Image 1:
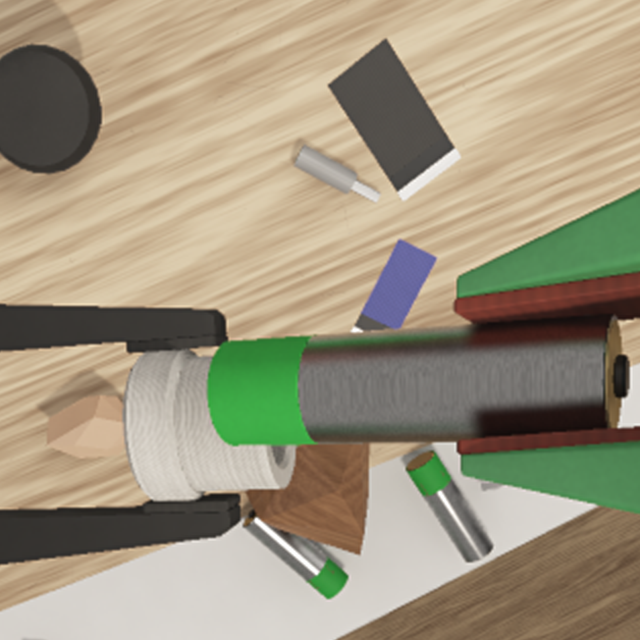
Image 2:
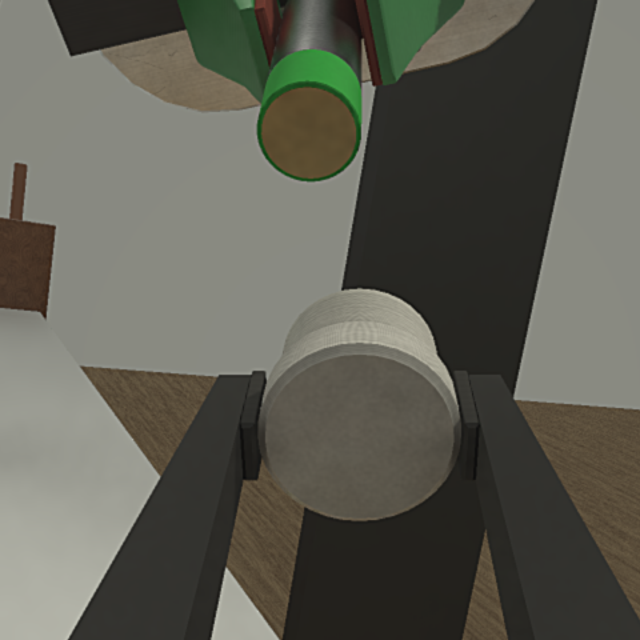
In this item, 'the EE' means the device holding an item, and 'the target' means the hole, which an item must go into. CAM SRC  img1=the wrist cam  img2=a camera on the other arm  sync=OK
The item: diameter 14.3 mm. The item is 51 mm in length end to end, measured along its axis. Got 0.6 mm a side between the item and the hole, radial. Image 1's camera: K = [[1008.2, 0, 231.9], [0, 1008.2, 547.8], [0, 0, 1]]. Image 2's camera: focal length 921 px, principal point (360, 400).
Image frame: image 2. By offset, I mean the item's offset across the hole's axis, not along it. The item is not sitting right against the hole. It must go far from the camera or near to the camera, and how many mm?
Far from the camera, by 32.7 mm.
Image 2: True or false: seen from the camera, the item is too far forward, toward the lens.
True
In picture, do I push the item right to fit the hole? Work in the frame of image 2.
Yes
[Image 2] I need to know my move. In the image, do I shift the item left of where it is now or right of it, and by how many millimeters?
Right of it, 9.6 mm
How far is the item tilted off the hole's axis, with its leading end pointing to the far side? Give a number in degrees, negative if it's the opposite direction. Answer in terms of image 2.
11
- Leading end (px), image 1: (230, 393)
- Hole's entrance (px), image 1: (280, 420)
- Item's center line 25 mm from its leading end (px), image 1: (405, 386)
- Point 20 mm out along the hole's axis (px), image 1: (398, 413)
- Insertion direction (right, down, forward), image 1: [-0.96, 0.01, 0.29]
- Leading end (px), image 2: (308, 134)
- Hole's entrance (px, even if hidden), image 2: (359, 361)
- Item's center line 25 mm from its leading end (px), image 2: (316, 71)
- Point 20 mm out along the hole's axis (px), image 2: (359, 312)
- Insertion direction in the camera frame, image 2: [0.00, 0.46, -0.89]
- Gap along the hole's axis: 1.4 mm
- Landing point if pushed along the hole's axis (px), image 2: (308, 136)
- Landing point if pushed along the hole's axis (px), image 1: (220, 394)
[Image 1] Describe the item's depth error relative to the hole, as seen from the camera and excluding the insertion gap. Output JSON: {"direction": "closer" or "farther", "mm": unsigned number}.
{"direction": "closer", "mm": 33.8}
